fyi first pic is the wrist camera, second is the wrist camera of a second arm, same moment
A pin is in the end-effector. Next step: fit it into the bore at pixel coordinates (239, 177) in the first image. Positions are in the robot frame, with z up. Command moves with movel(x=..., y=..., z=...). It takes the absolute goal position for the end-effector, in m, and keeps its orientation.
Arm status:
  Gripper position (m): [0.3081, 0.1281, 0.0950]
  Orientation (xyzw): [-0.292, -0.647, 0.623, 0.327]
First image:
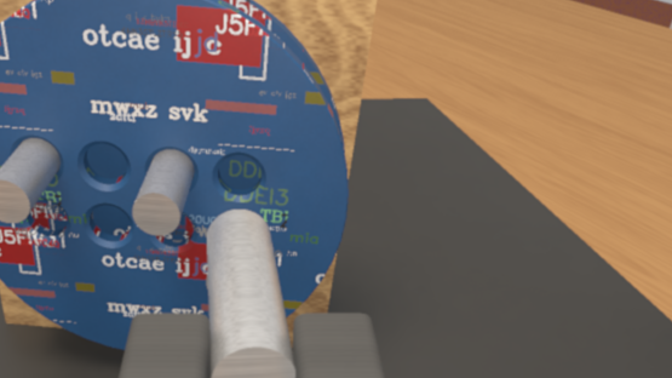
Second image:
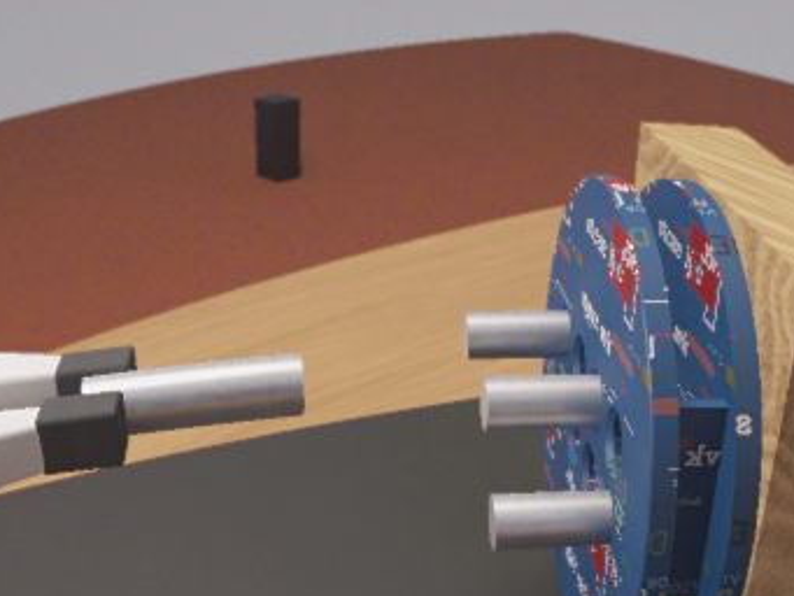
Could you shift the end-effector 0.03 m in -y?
movel(x=0.3081, y=0.0981, z=0.0950)
